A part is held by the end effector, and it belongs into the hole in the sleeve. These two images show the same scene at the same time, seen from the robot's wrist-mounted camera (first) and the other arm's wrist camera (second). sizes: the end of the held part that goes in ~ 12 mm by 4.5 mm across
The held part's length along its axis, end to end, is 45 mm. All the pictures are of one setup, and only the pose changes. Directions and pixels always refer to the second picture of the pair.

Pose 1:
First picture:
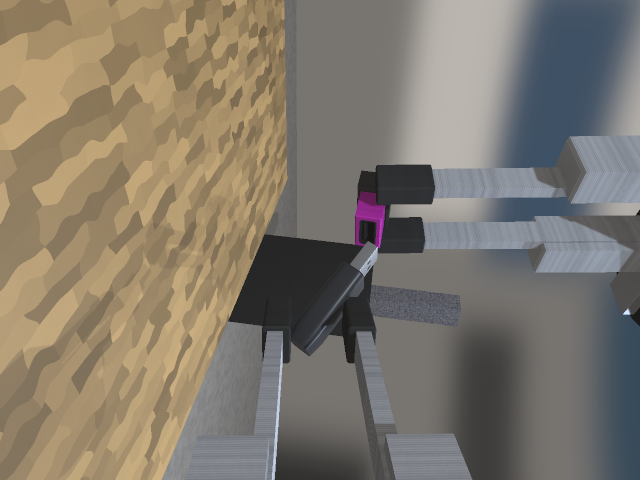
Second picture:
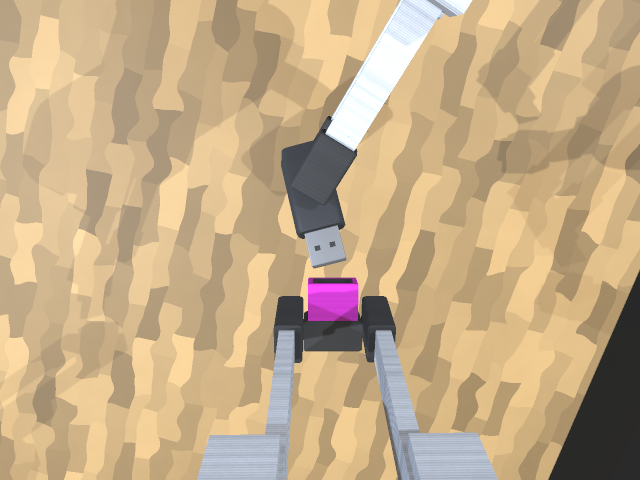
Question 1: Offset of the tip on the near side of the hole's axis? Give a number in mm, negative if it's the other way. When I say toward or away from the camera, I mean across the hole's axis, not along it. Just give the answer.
3.2
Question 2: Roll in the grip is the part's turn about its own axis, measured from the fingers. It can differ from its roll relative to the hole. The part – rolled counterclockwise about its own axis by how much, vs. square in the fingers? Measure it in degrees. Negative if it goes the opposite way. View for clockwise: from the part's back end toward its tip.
10
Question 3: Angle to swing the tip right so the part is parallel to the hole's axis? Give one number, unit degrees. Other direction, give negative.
-14
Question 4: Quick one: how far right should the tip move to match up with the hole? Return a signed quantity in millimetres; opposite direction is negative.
1.2

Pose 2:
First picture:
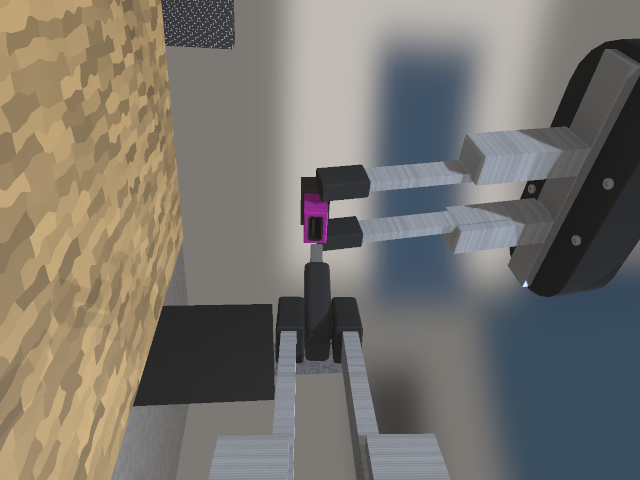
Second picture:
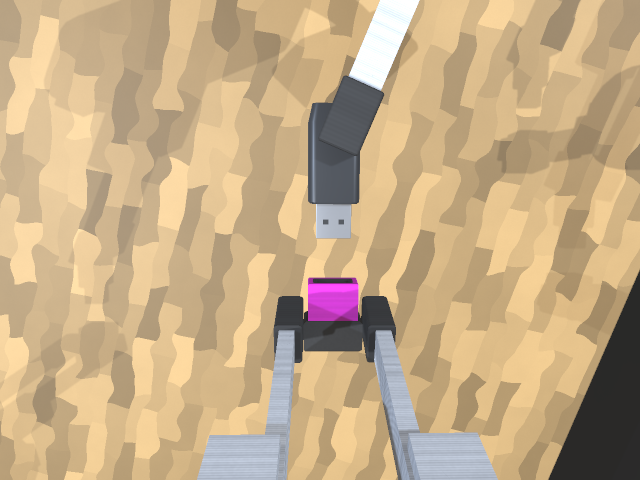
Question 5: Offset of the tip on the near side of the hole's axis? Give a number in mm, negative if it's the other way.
0.0
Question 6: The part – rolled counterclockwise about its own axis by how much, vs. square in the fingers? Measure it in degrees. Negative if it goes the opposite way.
0
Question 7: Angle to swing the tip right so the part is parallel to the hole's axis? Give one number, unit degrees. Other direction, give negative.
0
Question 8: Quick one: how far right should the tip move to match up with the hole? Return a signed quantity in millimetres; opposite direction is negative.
0.0
